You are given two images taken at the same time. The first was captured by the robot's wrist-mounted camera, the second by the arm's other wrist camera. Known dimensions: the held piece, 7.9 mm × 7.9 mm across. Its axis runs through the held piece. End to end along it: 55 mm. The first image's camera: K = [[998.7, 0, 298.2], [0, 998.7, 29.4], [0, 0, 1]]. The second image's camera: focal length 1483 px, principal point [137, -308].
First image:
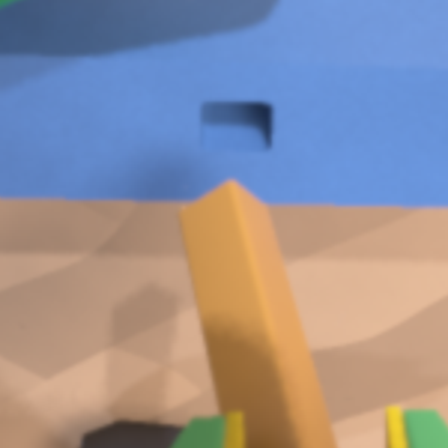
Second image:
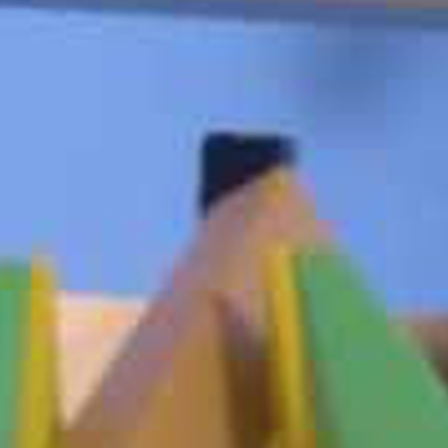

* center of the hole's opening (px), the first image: [236, 127]
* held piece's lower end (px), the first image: [222, 209]
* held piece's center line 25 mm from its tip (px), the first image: [273, 411]
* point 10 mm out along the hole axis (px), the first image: [234, 190]
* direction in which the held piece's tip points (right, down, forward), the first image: [-0.25, -0.64, 0.72]
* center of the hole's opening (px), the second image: [247, 182]
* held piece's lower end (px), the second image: [274, 226]
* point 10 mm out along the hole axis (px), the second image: [256, 215]
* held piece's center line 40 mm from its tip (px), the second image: [172, 430]
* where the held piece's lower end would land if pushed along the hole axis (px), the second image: [262, 183]
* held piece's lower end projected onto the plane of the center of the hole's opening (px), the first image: [226, 126]
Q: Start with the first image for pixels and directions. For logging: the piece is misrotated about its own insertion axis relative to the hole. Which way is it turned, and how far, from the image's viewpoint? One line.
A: counterclockwise 36 degrees
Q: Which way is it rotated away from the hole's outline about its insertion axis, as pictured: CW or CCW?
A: CCW
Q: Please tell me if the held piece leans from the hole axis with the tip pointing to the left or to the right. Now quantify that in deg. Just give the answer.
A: left, 13 degrees
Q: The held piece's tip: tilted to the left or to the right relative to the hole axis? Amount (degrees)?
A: left, 13 degrees
